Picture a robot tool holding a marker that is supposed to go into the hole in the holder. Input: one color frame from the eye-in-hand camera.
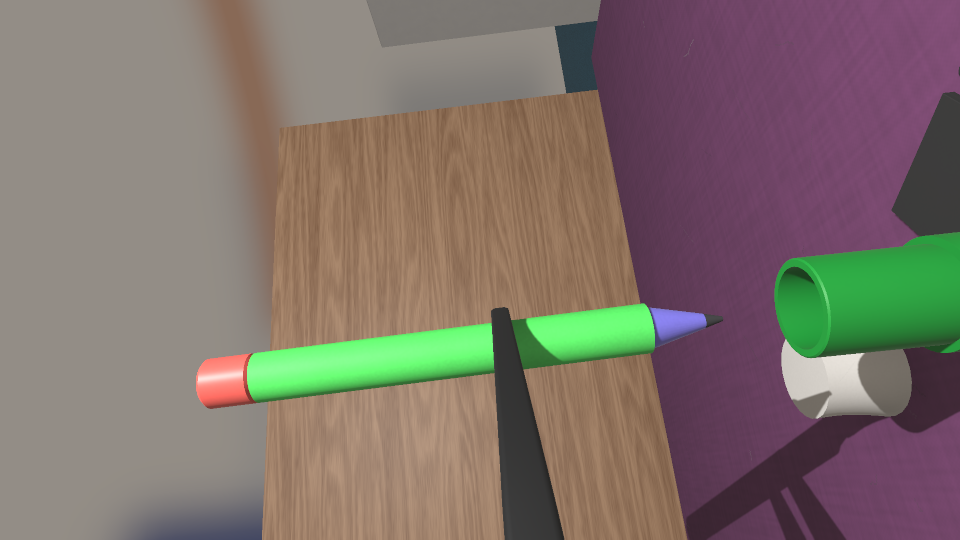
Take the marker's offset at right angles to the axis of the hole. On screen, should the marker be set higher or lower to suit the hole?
higher

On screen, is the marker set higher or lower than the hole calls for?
lower

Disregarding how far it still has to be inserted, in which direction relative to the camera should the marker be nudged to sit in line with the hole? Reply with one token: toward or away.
toward

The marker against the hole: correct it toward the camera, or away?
toward the camera

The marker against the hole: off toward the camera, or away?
away
